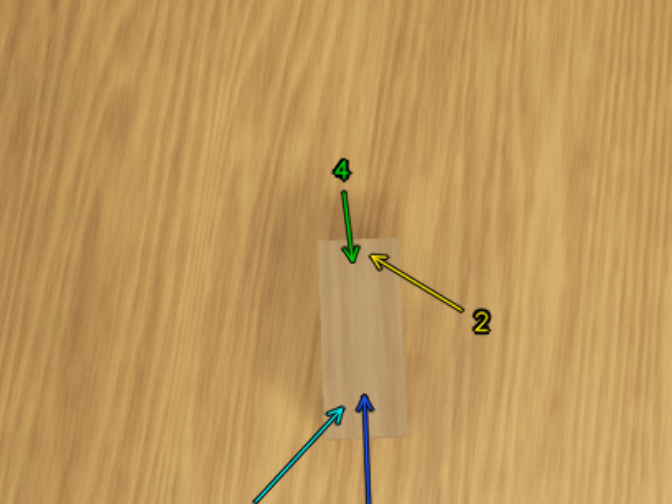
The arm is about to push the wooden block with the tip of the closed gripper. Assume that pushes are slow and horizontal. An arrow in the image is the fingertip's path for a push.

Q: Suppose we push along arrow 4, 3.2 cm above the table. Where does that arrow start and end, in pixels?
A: From (344, 192) to (352, 261)

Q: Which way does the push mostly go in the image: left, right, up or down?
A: down

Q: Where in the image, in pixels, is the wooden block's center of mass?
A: (362, 343)

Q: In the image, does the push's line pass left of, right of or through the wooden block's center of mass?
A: Through it

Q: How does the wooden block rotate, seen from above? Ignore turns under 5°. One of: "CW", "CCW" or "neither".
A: neither
